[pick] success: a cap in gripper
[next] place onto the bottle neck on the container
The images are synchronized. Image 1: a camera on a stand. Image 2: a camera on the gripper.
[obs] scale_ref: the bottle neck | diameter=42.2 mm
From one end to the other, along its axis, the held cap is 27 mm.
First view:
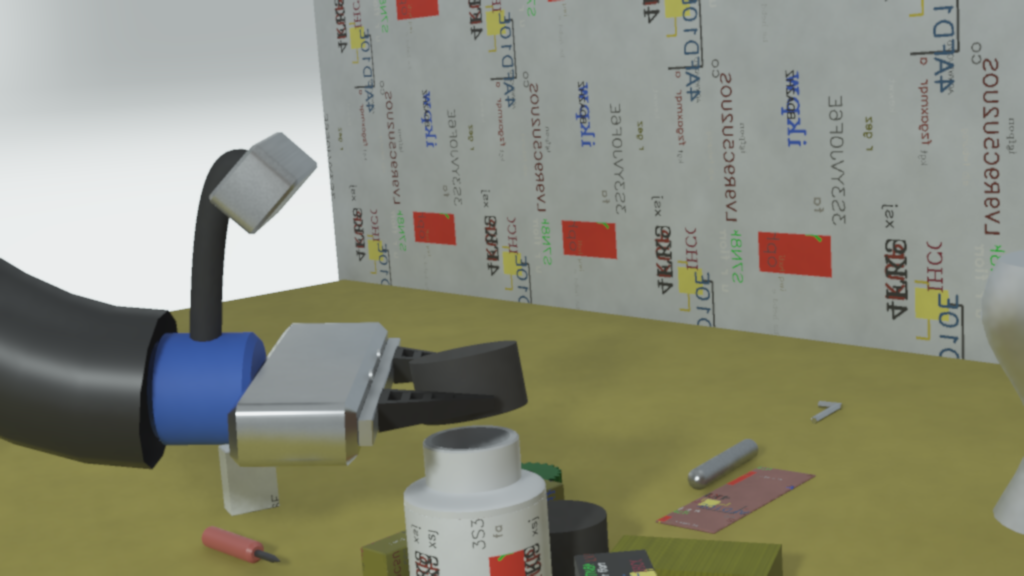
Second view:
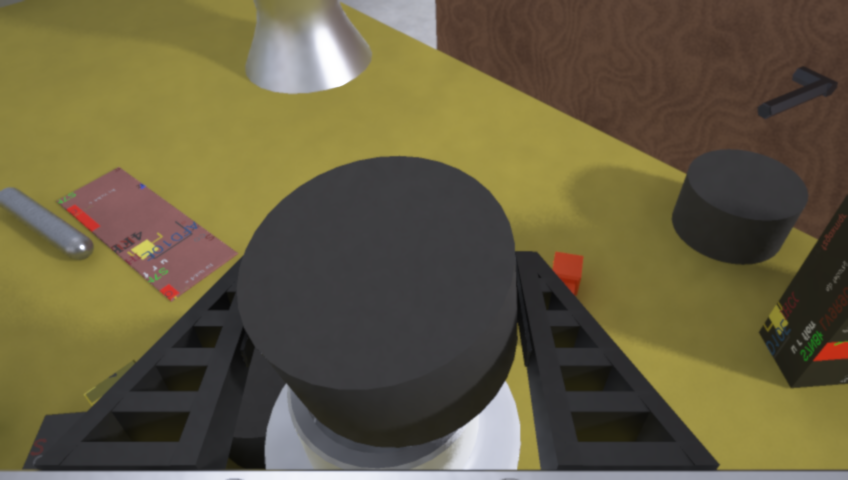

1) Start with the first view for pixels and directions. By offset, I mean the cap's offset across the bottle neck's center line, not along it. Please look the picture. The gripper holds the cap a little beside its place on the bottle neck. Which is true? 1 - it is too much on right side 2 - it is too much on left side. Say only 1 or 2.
1
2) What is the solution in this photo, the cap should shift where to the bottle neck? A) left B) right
A
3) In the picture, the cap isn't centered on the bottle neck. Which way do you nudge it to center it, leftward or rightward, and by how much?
Leftward, 2.5 mm
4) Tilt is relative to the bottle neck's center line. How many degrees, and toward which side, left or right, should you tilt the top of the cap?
7 degrees, right
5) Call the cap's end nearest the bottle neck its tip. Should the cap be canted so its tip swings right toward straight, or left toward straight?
Left
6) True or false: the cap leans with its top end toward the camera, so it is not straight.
False
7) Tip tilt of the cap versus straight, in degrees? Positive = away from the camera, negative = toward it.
-6°
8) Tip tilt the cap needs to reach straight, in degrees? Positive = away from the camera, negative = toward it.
+6°
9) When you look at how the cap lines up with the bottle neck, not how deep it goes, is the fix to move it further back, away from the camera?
Yes
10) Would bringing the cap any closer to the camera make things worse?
Yes
